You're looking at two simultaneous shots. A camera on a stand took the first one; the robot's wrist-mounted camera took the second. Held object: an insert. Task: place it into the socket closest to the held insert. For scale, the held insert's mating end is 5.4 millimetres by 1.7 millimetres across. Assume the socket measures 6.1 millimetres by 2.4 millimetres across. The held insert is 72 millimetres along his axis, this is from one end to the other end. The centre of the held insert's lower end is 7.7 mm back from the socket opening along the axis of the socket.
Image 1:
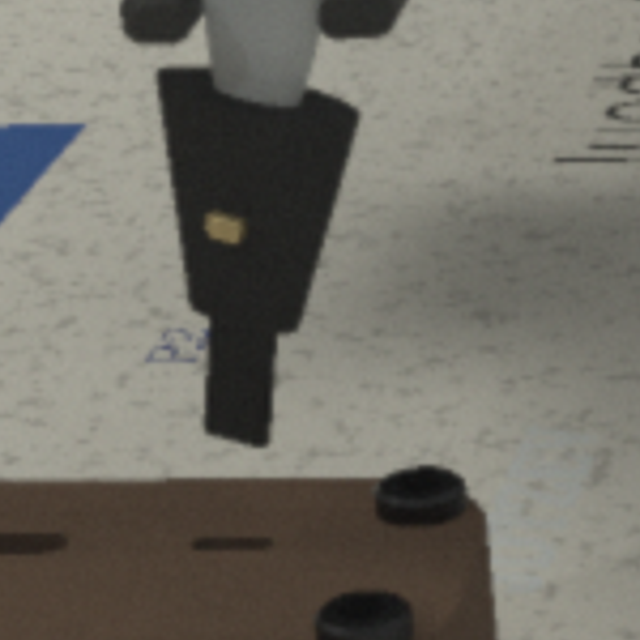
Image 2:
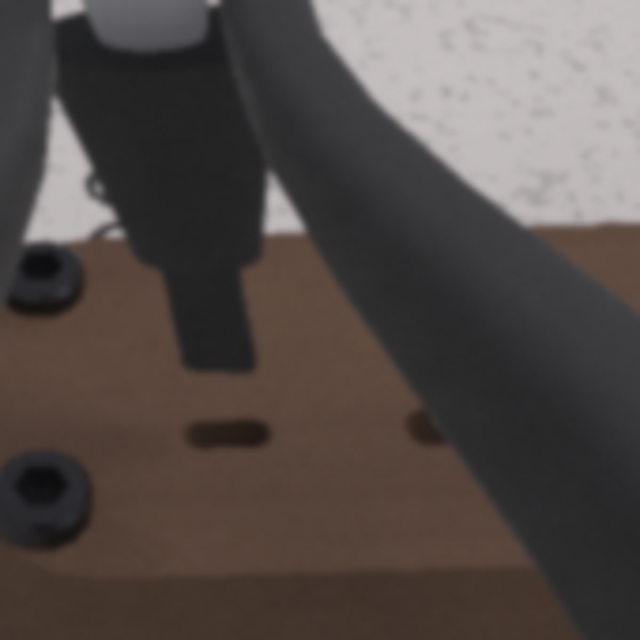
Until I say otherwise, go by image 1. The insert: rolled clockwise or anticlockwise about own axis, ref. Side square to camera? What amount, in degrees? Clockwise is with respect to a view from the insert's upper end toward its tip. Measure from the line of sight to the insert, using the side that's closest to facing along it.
Clockwise, 28°
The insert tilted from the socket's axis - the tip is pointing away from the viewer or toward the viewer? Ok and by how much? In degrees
Away, 3°
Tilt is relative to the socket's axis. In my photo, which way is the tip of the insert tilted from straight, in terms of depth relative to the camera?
Away from the camera
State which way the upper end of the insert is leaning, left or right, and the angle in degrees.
Right, 9 degrees
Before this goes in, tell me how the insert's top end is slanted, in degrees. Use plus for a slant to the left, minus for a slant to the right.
-9°
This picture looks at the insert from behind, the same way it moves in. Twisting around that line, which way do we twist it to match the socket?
Counterclockwise.
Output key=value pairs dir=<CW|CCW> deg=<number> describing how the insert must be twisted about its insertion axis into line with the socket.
dir=CCW deg=16
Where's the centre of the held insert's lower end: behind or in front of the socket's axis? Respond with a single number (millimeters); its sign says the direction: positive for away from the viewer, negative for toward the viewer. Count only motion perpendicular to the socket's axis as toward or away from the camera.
+1.2
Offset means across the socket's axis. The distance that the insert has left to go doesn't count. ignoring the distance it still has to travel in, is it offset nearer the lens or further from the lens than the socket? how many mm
further from the lens, 1.2 mm
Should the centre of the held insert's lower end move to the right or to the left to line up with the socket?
Left
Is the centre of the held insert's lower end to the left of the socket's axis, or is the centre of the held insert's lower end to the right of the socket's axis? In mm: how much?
Right, 1.1 mm
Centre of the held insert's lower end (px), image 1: (236,437)
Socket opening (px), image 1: (233,543)
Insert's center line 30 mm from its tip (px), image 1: (260,44)
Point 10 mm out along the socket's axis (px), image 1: (218,416)
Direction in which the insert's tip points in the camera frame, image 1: [-0.09, 0.91, 0.41]
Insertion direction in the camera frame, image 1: [0.07, 0.92, 0.38]
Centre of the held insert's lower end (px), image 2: (219,363)
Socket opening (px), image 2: (227,433)
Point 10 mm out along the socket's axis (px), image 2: (228,320)
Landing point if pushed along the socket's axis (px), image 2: (218,450)
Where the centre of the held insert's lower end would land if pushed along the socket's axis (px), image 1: (248,534)
